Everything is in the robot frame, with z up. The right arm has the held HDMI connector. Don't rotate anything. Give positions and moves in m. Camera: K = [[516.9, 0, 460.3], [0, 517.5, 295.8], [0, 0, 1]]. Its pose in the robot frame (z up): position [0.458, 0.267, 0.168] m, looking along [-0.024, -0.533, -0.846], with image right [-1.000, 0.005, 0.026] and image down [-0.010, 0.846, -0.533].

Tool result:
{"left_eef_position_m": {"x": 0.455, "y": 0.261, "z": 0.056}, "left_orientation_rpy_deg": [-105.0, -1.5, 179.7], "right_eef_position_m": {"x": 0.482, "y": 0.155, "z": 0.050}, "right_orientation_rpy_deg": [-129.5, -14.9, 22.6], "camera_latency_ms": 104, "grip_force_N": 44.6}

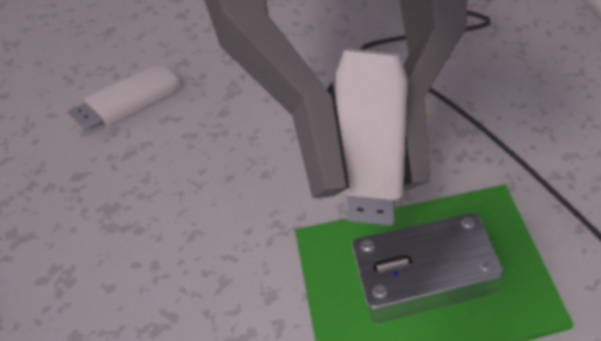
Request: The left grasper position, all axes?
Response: {"x": 0.455, "y": 0.261, "z": 0.056}
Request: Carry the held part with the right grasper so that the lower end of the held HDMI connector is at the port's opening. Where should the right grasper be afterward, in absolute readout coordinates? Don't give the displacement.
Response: {"x": 0.478, "y": 0.152, "z": 0.024}
